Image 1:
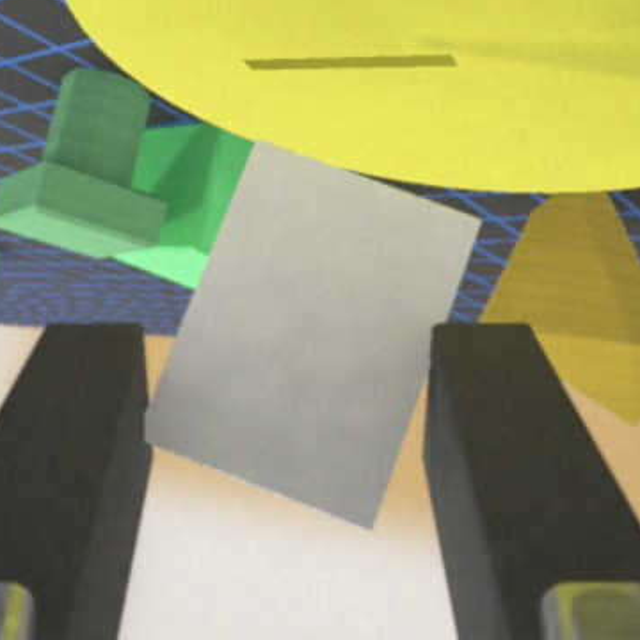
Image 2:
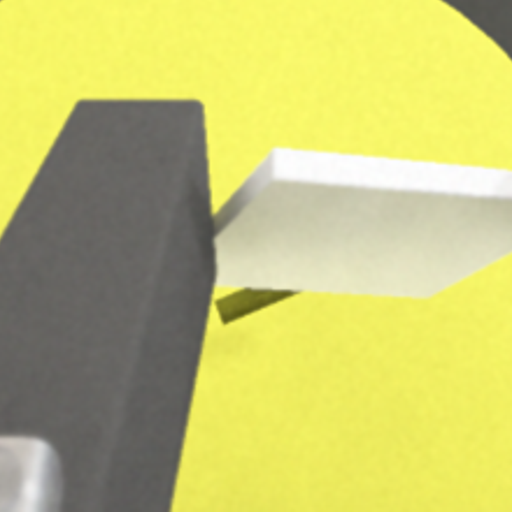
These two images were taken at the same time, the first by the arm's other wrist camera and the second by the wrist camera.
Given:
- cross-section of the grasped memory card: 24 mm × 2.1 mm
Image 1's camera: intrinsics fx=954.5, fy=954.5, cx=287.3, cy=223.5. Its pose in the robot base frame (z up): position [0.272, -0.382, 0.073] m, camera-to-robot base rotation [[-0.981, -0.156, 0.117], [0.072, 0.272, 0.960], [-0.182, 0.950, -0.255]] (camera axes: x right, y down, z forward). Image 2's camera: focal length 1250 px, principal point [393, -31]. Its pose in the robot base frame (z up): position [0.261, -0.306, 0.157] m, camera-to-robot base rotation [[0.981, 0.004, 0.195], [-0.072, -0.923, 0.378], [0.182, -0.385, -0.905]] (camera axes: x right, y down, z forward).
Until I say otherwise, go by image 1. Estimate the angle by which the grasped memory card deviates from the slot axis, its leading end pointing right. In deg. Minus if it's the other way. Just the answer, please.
11
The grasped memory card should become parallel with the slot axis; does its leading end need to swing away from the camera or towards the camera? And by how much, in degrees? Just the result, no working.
4 deg away
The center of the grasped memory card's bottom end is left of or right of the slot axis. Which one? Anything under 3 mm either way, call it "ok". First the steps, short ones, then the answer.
Leading end at [367, 180], slot at [345, 62]
Gap along the axis ≈ 14.1 mm
Pushed straight in, it lands at [389, 54]
Its miss has a component of 41.4 px right
Scale that way ≈ 9.34 px/mm
Offset = 41.4 / 9.34 = 4.4 mm
Answer: right
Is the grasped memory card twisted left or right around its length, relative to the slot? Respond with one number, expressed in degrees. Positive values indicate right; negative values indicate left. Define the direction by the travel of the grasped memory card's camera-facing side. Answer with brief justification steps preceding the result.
Across its leading end, its midline runs from [257, 140] to [480, 221]
Matched to the slot, that would run from [268, 156] to [478, 207]
So it's rolled about 24° right
Answer: 24
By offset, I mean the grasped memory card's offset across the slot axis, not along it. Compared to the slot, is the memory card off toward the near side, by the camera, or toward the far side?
Toward the near side, 3.7 mm.
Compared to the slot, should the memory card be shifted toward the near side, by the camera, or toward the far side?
Toward the far side, 3.7 mm.
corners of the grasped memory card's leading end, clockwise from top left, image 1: [257, 137], [481, 219], [478, 223], [258, 143]
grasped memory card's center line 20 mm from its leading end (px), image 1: [297, 366]
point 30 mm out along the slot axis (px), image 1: [296, 331]
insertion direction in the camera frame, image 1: [0.18, -0.95, 0.26]
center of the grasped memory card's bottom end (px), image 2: [303, 279]
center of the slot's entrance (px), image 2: [331, 265]
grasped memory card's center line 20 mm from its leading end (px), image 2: [381, 222]
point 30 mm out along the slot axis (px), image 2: [382, 202]
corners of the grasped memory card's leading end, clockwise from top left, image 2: [171, 259], [425, 275], [426, 298], [170, 283]
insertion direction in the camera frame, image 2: [-0.18, 0.38, 0.91]
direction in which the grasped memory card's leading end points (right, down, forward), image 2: [-0.36, 0.43, 0.83]
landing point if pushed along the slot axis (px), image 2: [286, 301]
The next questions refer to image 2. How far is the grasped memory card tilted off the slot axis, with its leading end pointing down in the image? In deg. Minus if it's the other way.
4
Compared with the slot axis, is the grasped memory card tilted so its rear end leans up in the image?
yes
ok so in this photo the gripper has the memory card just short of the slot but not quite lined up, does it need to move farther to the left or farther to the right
farther to the right
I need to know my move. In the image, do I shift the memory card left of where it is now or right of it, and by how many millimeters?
Right of it, 4.4 mm
